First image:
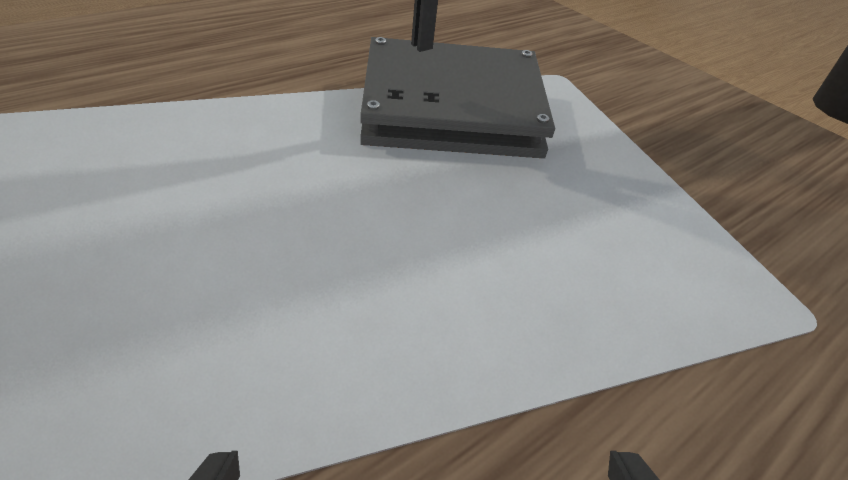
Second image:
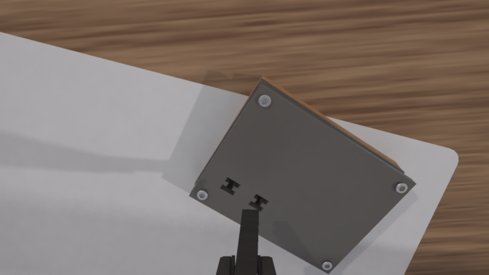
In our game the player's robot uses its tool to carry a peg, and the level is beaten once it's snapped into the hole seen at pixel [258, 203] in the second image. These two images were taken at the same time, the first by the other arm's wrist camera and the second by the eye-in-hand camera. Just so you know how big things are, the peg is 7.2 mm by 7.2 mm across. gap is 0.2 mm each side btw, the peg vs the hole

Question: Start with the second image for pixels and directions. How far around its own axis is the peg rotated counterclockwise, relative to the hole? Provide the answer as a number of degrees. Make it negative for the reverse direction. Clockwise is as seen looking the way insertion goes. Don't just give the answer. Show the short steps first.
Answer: Across its tip, its midline runs from [242, 216] to [258, 216]
Matched to the hole, that would run from [243, 212] to [257, 220]
So it's rolled about 32° counterclockwise
=> 32

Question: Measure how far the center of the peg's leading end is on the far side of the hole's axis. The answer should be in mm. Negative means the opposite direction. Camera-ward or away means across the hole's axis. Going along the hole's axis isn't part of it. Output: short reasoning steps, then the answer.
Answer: The second image: tip at [250, 216], hole at [258, 203]
The first image: tip at [421, 46], hole at [431, 96]
Let g be the gap along the axis, d the offset away from the second image's camera, and s the offset to the right in the second image
s ≈ -3.3 mm
In the second image it looks 5.8 mm out along the axis: 0.54 g + 0.84 d + 0.02 s = 5.8
In the first image it looks 21.2 mm out along the axis: 0.84 g - 0.46 d + 0.31 s = 21.2
Solving: g = 22.4 mm, d = -7.4 mm
=> -7.4

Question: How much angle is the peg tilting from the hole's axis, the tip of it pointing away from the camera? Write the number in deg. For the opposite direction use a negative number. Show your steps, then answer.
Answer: If it were straight, the peg would be seen about 35° from end-on
It's seen about 35° from end-on
Its rear end leans 35 - 35 = 0°
=> 0

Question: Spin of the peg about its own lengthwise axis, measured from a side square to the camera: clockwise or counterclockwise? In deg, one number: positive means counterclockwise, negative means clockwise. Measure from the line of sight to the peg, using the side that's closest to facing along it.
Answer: 4

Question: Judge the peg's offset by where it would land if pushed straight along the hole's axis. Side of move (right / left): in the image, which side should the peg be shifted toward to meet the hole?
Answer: Right

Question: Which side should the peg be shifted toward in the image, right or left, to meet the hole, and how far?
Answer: Right, 3.3 mm
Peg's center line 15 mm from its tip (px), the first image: [424, 14]
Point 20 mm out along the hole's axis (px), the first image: [435, 58]
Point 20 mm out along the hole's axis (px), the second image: [257, 227]
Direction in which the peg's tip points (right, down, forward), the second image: [0.06, -0.34, 0.94]
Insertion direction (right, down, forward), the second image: [0.06, -0.34, 0.94]
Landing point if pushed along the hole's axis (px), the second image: [252, 190]
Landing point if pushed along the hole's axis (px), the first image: [417, 90]

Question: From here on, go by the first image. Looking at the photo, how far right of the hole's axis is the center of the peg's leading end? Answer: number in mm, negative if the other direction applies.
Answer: -6.9

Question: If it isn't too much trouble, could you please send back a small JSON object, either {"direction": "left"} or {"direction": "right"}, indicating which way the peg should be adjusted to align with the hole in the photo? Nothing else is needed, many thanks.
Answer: {"direction": "right"}
